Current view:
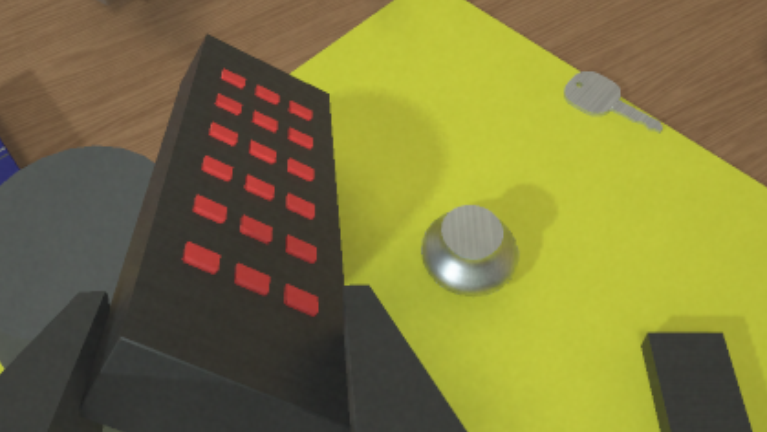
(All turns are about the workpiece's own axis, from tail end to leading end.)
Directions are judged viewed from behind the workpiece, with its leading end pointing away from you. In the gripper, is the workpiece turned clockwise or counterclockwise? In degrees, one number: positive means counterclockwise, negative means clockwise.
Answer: -29

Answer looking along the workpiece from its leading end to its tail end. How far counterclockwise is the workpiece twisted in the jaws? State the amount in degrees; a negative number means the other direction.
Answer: 29
